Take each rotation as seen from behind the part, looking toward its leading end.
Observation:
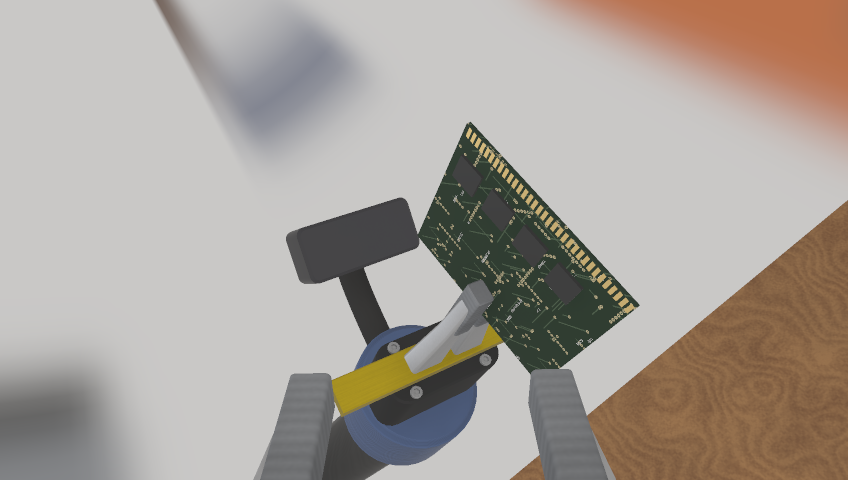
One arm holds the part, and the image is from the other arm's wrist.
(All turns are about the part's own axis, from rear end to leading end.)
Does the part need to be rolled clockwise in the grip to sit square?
no
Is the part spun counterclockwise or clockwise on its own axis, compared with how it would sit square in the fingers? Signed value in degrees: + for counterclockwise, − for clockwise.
-10
